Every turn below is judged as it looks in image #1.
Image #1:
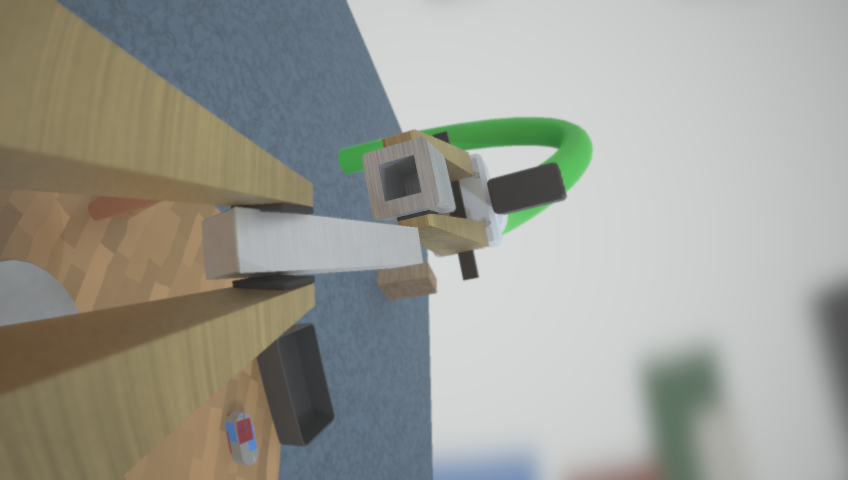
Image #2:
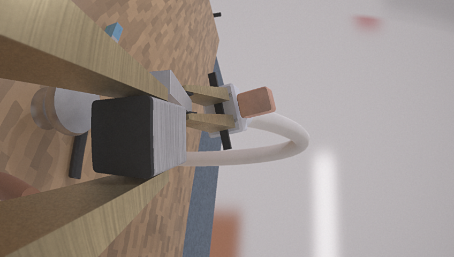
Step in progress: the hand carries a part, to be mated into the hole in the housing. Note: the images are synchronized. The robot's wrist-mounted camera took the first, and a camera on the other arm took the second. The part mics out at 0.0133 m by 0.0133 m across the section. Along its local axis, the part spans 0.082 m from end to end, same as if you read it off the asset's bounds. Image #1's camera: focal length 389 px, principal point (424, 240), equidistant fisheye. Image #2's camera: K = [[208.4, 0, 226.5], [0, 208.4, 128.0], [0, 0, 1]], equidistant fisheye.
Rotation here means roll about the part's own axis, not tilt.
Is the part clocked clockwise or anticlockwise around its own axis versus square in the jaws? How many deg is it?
10° anticlockwise
